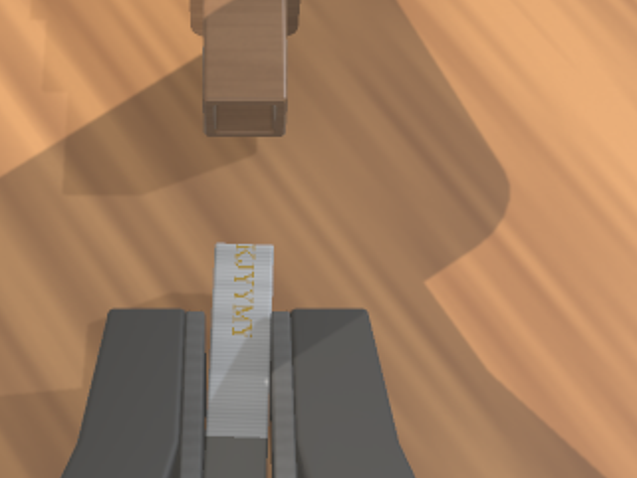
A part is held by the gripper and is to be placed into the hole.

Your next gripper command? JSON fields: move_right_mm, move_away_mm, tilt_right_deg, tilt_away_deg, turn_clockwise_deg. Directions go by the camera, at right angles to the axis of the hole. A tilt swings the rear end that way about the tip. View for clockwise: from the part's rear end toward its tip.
{"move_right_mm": 0.1, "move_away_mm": 0.1, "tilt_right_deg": 2, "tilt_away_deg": 0, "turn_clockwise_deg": 0}
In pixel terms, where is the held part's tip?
(244, 254)
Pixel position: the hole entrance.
(244, 119)
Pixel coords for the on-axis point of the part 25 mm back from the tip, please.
(236, 448)
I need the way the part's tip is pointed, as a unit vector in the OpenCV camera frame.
[0.04, -0.93, 0.37]
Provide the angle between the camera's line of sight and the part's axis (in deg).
69°
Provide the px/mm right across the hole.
7.5
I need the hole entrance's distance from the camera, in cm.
17.1 cm
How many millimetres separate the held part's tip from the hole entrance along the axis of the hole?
19.3 mm
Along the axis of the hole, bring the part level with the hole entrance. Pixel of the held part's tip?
(244, 119)
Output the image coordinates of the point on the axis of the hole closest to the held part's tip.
(245, 254)
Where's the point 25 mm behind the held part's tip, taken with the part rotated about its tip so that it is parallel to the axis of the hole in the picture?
(244, 448)
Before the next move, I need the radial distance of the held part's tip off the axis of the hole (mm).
0.1 mm
